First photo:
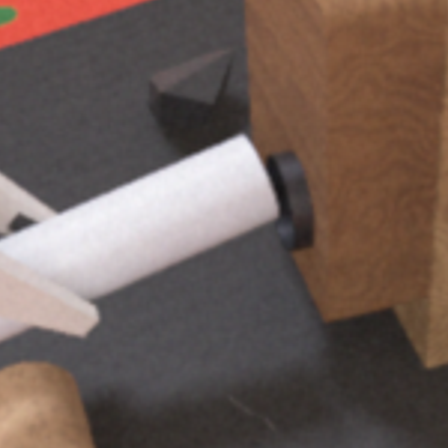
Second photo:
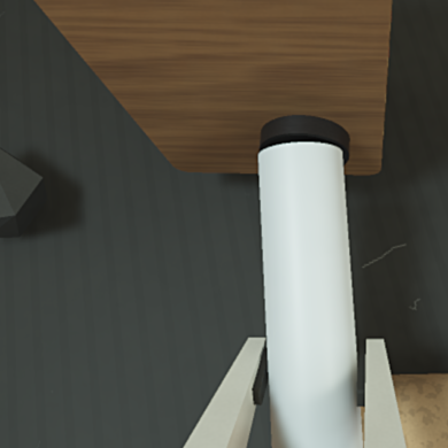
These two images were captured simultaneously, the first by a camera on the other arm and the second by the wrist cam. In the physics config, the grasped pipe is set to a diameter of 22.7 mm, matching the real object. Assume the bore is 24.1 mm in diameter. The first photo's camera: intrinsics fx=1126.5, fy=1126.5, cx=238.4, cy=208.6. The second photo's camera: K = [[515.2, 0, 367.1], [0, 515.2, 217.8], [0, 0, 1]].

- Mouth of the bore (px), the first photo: [279, 203]
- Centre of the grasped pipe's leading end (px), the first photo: [259, 177]
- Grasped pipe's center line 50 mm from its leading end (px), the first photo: [78, 256]
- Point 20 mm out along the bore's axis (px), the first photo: [205, 219]
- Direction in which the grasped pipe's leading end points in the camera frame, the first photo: [0.91, -0.40, 0.12]
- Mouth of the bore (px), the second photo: [304, 154]
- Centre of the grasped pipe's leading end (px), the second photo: [300, 155]
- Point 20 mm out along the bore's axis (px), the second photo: [300, 218]
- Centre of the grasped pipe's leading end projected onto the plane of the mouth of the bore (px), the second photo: [301, 138]
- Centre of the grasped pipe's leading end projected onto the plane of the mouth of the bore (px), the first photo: [278, 173]
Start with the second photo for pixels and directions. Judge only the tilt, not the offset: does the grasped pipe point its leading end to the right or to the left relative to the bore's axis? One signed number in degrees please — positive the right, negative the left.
-7
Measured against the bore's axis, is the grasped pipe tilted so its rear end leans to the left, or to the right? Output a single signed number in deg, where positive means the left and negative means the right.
-7
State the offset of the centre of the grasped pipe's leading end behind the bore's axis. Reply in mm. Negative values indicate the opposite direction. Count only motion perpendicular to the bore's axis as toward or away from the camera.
-10.3
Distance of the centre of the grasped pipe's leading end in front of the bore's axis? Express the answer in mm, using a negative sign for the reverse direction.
+10.3
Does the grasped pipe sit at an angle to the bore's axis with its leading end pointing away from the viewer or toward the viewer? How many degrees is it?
Toward, 10 degrees
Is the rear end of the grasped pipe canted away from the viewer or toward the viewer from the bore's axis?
Away
